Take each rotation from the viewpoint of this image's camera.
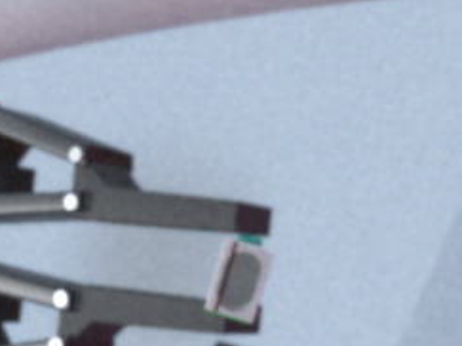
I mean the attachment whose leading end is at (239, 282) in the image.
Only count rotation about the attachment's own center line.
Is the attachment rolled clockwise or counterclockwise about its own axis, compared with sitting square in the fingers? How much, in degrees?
clockwise, 11 degrees

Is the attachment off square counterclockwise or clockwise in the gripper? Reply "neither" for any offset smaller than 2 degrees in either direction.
clockwise
